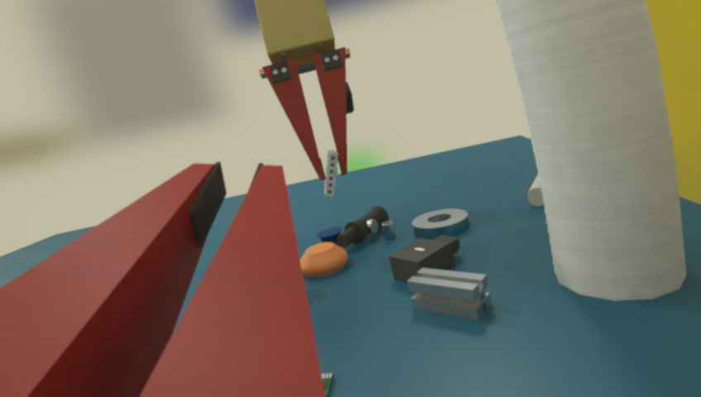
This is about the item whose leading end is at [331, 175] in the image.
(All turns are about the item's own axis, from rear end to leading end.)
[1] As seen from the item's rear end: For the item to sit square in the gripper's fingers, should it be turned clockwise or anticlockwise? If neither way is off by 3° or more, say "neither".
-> clockwise
